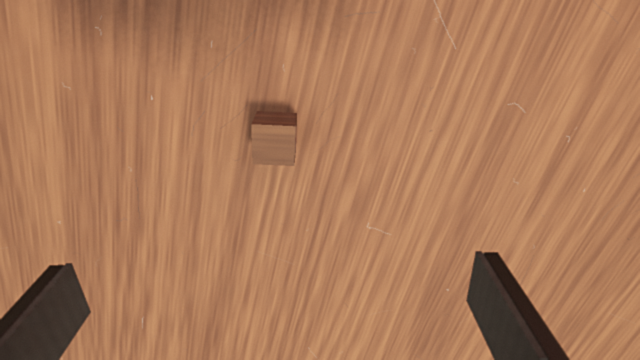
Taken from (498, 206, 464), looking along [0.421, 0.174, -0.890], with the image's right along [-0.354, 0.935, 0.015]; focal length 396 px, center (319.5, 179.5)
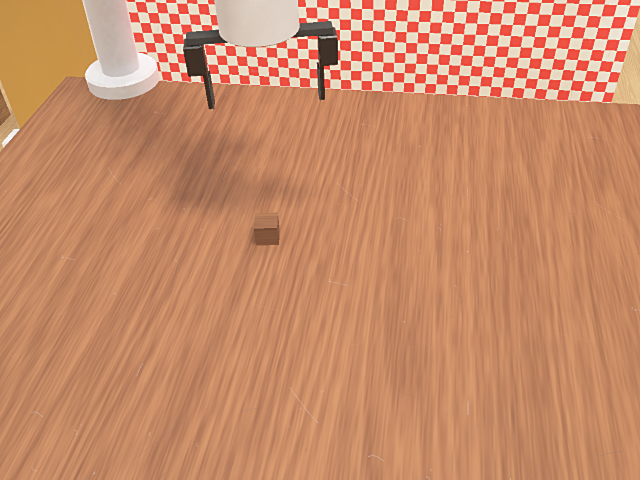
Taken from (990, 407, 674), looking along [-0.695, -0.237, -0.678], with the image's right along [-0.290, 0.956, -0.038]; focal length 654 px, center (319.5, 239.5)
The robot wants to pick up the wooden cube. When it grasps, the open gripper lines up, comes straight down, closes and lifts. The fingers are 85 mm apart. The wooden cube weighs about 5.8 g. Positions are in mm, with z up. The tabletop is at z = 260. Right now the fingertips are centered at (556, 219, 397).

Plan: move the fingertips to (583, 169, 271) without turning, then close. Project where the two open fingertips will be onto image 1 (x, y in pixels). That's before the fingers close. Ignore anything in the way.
(103, 126) and (270, 121)

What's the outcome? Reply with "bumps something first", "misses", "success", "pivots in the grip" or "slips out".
bumps something first
